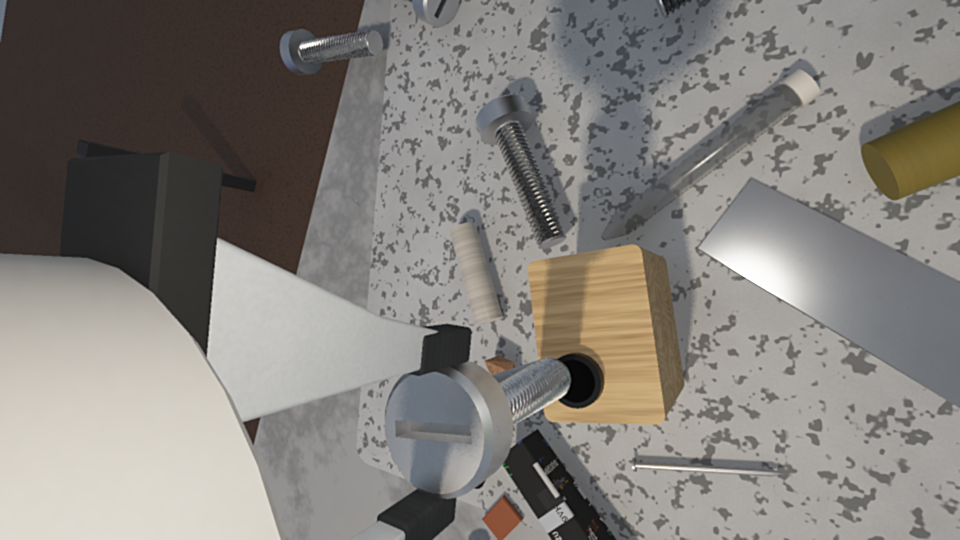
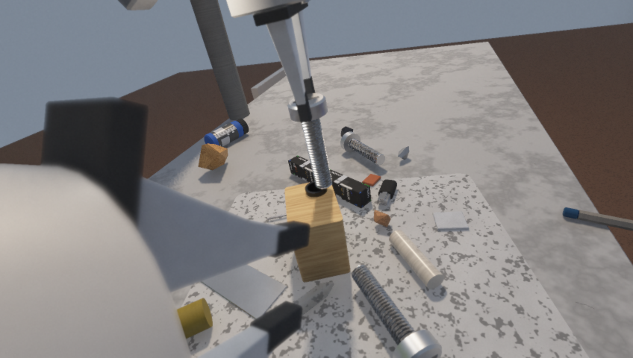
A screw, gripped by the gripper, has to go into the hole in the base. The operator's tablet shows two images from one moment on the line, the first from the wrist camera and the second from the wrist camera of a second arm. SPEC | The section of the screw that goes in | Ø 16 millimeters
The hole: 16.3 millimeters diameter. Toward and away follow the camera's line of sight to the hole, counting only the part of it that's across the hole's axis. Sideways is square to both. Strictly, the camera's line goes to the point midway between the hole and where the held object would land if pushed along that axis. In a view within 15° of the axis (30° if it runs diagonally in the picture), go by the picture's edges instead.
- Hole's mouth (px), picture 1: [573, 381]
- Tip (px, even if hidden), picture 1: [551, 377]
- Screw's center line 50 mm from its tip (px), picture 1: [493, 403]
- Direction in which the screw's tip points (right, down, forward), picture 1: [0.48, 0.05, 0.87]
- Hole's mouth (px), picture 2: [315, 186]
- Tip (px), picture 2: [324, 184]
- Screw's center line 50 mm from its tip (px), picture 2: [313, 135]
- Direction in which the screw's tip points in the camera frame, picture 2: [0.19, 0.82, 0.54]
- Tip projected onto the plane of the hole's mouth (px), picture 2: [324, 186]
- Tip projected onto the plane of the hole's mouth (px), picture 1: [553, 377]
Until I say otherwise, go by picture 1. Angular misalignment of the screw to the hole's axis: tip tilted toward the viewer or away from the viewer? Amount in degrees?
Away, 2 degrees
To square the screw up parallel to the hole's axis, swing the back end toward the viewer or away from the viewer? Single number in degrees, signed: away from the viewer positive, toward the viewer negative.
2
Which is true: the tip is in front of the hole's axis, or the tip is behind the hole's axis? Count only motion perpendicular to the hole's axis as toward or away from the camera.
Behind
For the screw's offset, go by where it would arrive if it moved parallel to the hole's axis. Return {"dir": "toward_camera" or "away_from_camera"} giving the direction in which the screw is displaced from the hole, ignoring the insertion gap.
{"dir": "away_from_camera"}
